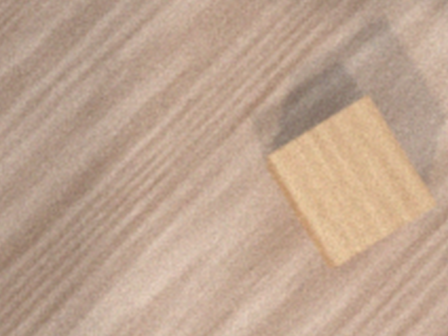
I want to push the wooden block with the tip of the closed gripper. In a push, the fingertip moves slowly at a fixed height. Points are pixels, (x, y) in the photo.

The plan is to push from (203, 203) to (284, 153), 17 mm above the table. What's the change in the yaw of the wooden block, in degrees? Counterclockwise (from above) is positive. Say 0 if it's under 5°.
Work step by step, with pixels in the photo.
In the photo, it goes mostly right.
The center of mass is at (347, 185).
The push's line passes above the center of mass.
Pushing right, above the center of mass, turns it clockwise.
Answer: -22
